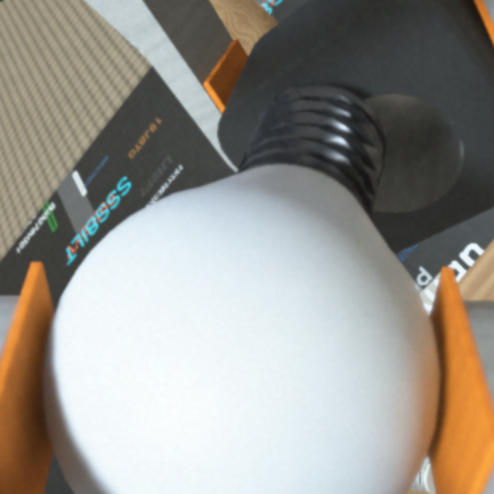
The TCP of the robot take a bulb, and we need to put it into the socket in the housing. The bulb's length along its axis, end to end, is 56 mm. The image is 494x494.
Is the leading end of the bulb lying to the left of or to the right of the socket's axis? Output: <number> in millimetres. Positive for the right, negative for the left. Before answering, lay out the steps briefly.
Leading end at [323, 137], socket at [391, 157]
Gap along the axis ≈ 2.1 mm
Pushed straight in, it lands at [325, 128]
Its miss has a component of 70.4 px to the left
Scale that way ≈ 7.69 px/mm
Offset = 70.4 / 7.69 = 9.2 mm
Answer: -9.2
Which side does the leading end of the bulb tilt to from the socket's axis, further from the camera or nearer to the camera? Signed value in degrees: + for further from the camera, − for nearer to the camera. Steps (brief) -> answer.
If it were straight, the bulb would be seen about 33° from end-on
It's seen about 37° from end-on
Its rear end leans 37 - 33 = 4° further from the camera, so its leading end points nearer to the camera
Answer: -4
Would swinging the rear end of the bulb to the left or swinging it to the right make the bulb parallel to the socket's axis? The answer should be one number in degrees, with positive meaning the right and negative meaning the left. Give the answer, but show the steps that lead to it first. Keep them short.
Leading end at [323, 137]
30 mm back along its center line: [264, 310]
If it were straight, that would be at [281, 300]
The difference has a component of 15.2 px to the left
At about 10.02 px/mm, that's 15.2 / 10.02 = 1.5 mm
Its rear end leans asin(1.5 / 30) = 3° that way, so its leading end points to the right
Answer: 3
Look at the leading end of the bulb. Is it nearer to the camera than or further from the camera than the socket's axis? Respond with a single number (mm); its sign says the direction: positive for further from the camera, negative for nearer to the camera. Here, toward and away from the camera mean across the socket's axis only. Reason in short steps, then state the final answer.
Leading end at [323, 137], socket at [391, 157]
Gap along the axis ≈ 2.1 mm
Pushed straight in, it lands at [325, 128]
Its miss has a component of 16.8 px nearer to the camera
Scale that way ≈ 6.57 px/mm
Offset = 16.8 / 6.57 = 2.6 mm
Answer: -2.6
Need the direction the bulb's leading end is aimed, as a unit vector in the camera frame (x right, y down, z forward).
[0.25, -0.70, 0.67]
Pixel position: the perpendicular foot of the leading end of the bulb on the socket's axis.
[390, 166]
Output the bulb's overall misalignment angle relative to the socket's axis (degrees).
5°
